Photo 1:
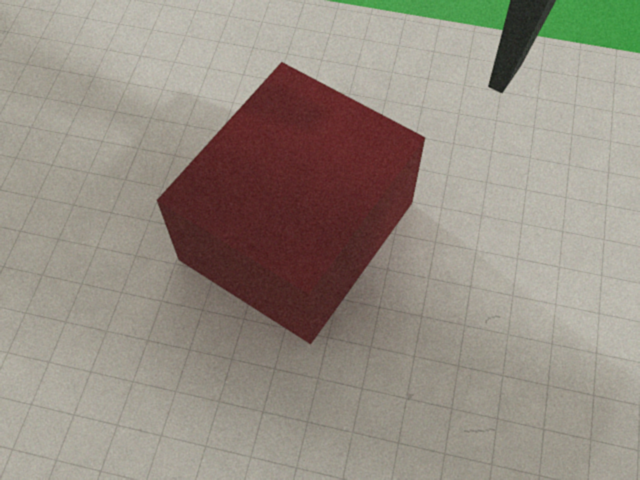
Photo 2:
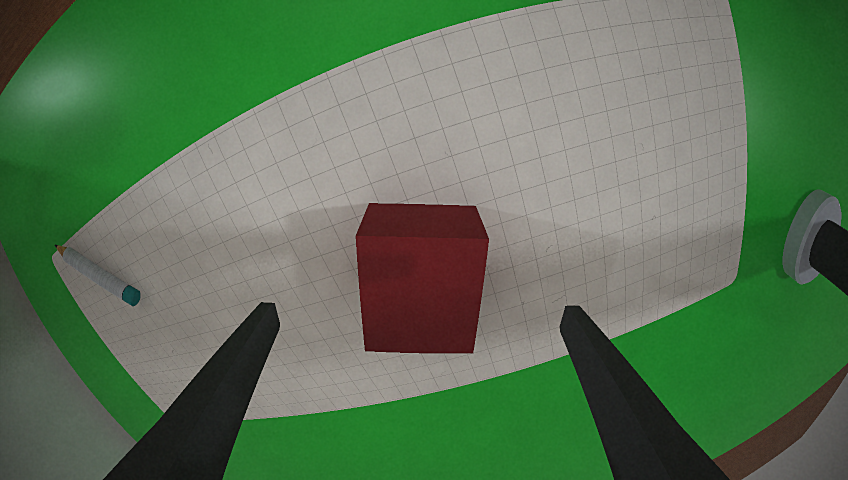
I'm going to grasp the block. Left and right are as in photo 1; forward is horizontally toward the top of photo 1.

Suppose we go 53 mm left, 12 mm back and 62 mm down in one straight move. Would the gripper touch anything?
Yes.
